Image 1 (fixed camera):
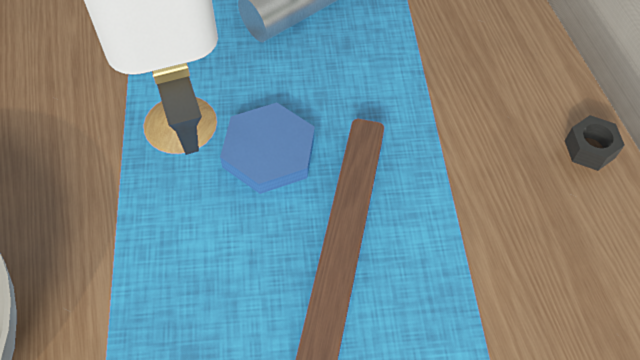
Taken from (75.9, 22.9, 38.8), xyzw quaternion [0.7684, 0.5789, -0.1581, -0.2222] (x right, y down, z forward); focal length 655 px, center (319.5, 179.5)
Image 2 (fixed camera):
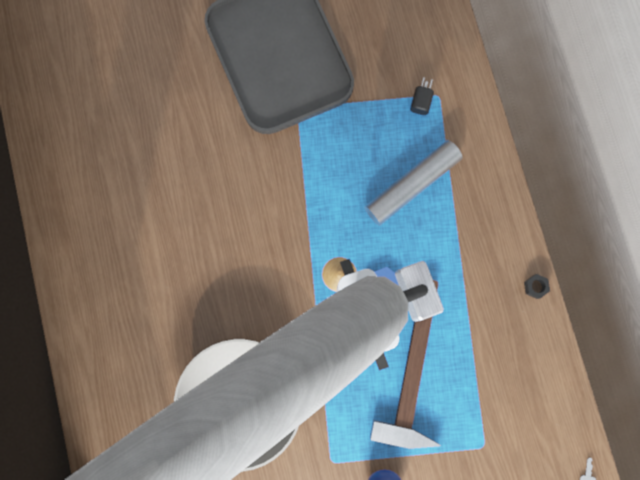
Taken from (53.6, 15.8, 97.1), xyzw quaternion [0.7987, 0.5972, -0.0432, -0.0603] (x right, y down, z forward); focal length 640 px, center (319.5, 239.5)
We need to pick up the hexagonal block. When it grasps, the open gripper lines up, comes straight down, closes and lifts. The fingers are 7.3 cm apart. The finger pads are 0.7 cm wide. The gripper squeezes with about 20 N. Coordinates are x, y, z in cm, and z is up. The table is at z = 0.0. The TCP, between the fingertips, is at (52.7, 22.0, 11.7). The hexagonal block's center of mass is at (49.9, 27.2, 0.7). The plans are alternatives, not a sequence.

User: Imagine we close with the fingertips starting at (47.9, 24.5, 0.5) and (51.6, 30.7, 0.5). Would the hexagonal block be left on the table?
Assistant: No.

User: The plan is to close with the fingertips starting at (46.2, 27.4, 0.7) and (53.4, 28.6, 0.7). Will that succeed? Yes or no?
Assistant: Yes

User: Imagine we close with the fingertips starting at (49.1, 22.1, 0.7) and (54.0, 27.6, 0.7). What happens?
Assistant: A finger catches its edge, and pushes it aside.

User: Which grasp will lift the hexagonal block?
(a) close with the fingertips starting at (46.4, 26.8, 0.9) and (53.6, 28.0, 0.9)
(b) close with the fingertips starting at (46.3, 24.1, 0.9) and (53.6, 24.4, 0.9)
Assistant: (a)
